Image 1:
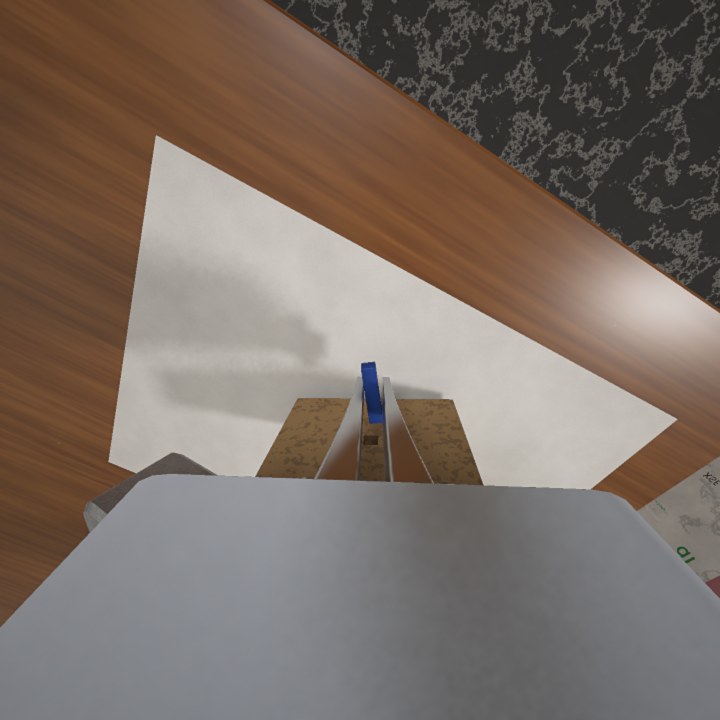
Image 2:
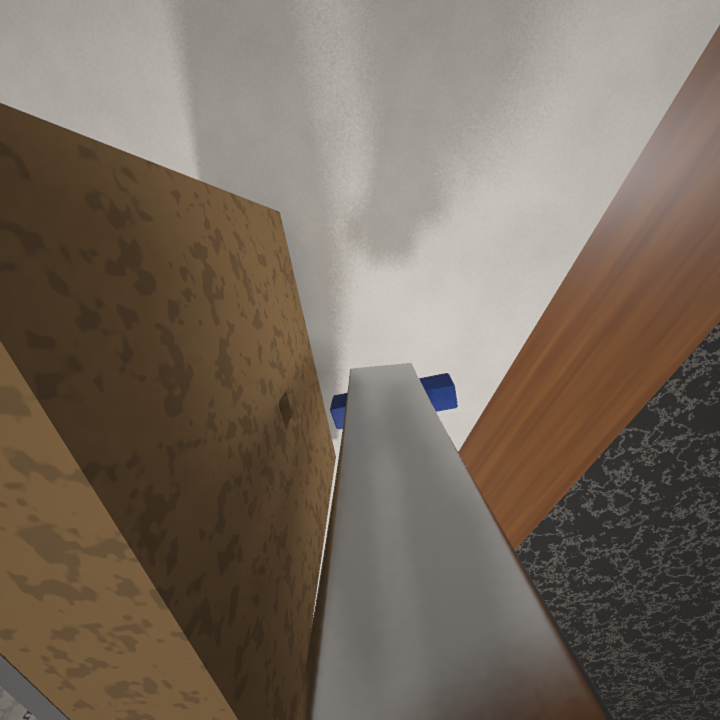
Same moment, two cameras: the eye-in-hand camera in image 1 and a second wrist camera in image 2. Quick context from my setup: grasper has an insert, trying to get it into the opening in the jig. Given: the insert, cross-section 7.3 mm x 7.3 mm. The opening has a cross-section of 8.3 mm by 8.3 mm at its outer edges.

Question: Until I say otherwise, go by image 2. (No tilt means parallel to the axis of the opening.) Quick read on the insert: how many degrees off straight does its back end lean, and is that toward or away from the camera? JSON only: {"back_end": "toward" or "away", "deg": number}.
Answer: {"back_end": "toward", "deg": 4}

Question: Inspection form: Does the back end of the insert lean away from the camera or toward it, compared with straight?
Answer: The back end leans 4° toward the camera.

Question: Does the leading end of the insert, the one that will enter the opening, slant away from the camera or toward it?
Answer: away

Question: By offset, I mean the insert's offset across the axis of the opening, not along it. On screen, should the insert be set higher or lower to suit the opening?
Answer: higher

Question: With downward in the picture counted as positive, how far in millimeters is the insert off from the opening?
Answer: +2.6 mm

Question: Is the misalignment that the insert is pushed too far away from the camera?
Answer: Yes

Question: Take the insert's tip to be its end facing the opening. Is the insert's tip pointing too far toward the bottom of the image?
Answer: Yes
